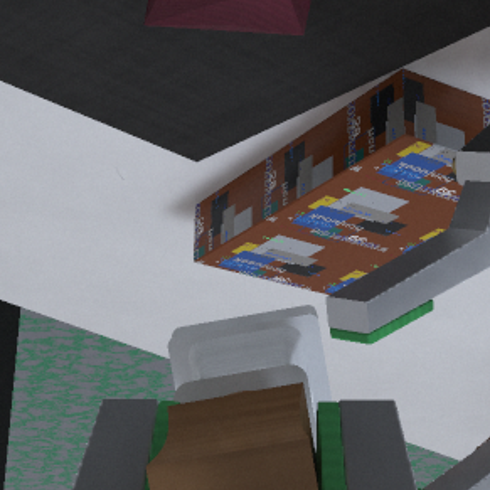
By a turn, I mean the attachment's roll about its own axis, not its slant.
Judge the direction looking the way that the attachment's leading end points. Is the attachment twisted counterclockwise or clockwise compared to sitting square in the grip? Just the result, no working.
counterclockwise
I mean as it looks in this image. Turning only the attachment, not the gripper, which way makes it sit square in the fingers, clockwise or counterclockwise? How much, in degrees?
10.2° clockwise
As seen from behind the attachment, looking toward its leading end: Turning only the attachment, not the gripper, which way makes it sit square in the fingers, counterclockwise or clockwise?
clockwise
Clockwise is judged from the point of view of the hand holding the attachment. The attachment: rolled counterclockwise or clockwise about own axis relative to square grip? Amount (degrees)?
10.2° counterclockwise
